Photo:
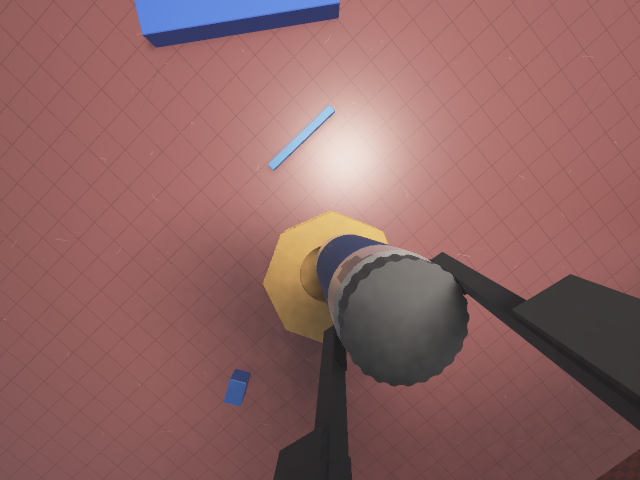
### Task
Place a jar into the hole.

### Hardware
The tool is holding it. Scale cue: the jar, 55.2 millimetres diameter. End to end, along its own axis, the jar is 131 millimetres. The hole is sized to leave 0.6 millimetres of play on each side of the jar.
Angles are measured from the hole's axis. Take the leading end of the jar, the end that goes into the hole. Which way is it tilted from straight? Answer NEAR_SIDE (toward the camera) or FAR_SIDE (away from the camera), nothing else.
FAR_SIDE

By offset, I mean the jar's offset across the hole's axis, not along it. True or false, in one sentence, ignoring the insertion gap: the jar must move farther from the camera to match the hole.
True, it must move farther from the camera.

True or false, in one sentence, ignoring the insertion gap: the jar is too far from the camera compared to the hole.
False, it is not too far from the camera.

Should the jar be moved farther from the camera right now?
Yes

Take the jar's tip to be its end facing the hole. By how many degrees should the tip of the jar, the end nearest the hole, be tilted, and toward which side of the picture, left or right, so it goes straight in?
6° to the right

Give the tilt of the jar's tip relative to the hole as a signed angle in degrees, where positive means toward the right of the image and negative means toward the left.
-6°

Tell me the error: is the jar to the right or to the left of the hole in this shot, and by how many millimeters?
To the right, 16 millimeters

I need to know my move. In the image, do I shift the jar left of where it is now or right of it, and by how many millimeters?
Left of it, 16 mm

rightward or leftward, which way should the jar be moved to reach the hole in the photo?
leftward
